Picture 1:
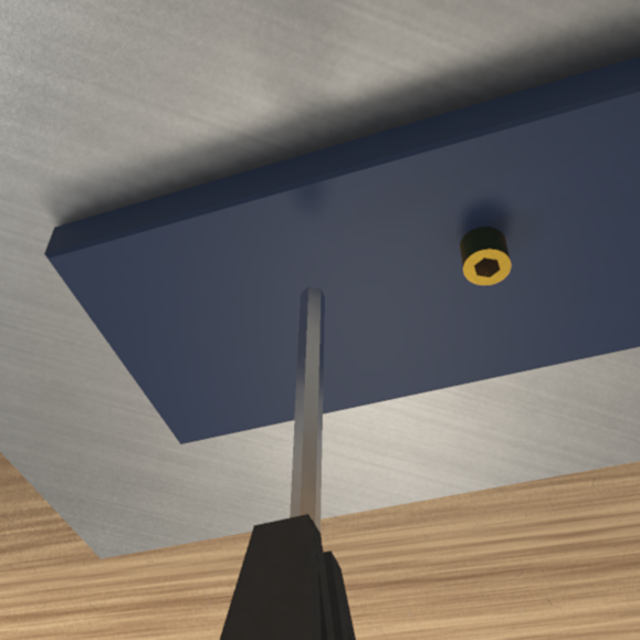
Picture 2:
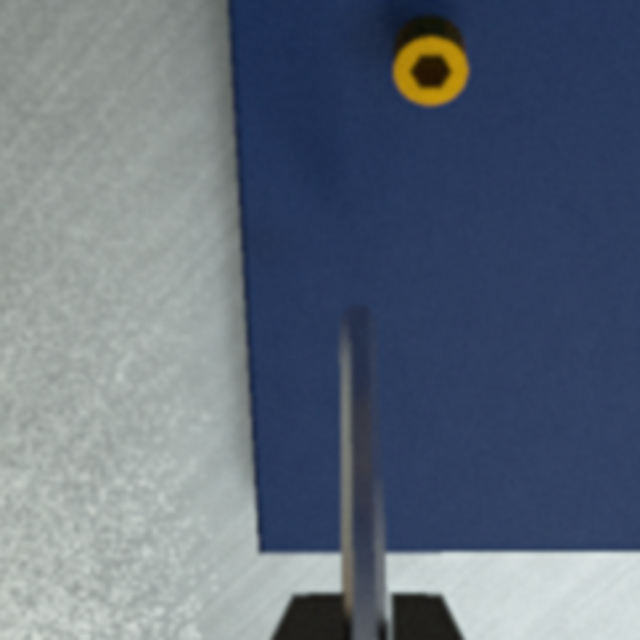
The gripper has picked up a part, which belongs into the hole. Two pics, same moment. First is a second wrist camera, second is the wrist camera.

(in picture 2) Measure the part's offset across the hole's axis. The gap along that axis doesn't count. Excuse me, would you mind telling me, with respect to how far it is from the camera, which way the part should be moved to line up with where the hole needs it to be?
Nearer the camera
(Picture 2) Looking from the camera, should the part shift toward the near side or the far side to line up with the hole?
Near side
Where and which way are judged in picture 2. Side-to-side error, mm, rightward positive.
-7 mm
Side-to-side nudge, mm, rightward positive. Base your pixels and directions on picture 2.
7 mm
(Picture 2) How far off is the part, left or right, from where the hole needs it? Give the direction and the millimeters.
7 mm left
